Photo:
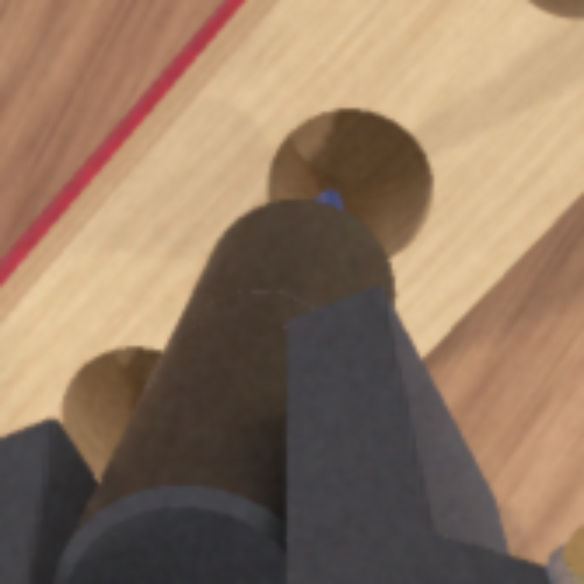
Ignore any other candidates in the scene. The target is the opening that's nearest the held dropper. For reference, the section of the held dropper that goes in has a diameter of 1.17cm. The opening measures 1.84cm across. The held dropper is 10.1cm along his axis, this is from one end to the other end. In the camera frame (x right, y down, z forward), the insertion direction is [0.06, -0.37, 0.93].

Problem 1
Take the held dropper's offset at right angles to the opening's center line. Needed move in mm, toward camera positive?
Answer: 1.5 mm
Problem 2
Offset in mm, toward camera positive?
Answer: -1.5 mm
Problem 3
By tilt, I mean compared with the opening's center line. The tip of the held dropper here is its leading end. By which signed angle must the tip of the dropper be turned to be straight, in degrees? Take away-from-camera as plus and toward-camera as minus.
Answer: -2°
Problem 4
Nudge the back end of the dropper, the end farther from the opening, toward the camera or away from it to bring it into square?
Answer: Away from it
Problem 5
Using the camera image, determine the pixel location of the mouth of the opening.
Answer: [350, 189]
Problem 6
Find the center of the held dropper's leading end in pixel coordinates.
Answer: [329, 200]
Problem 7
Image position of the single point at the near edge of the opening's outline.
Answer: [360, 109]
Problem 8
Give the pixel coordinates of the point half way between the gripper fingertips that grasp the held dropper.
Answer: [233, 477]
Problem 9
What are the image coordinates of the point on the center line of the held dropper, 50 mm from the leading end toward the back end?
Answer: [278, 354]
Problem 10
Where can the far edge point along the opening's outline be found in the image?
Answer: [340, 267]
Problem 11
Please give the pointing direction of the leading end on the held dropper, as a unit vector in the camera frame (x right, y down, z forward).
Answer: [0.11, -0.33, 0.94]
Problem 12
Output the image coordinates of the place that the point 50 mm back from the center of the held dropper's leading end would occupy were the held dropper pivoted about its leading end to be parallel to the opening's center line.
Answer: [304, 378]
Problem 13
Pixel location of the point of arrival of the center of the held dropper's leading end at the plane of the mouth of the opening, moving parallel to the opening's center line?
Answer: [329, 199]
